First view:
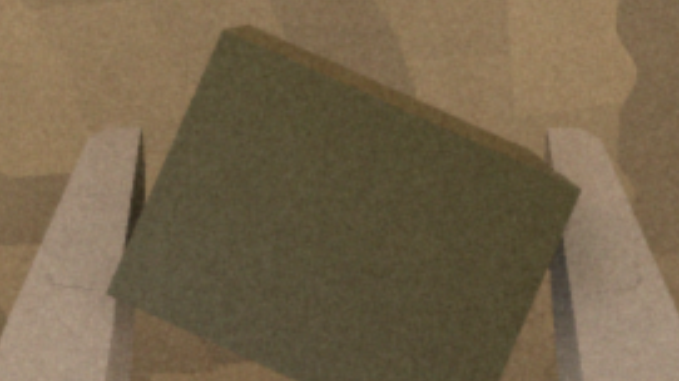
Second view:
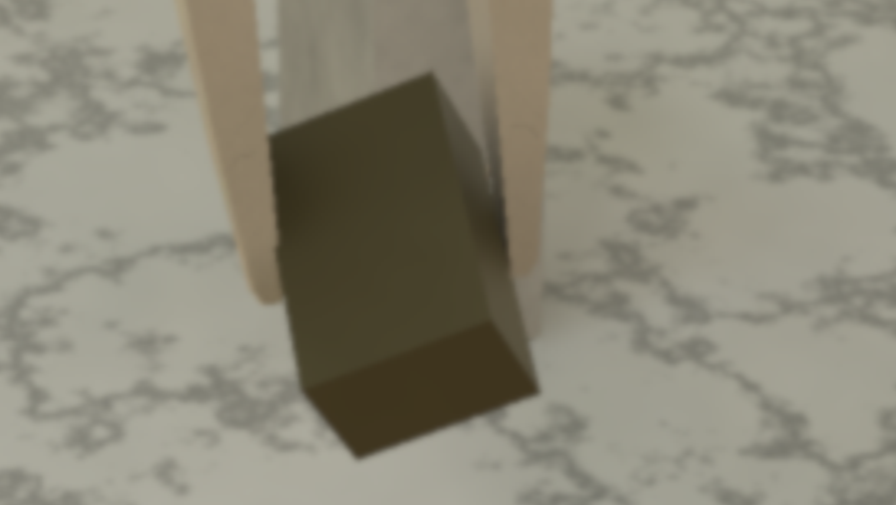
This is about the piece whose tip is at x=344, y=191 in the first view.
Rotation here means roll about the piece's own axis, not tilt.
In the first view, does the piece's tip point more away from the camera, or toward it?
Away
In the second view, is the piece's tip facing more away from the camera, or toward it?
Toward
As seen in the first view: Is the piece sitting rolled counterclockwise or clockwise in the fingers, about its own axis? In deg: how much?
Clockwise, 23.8°
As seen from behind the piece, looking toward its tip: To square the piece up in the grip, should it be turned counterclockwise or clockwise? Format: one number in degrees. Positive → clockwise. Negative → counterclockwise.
-23.8
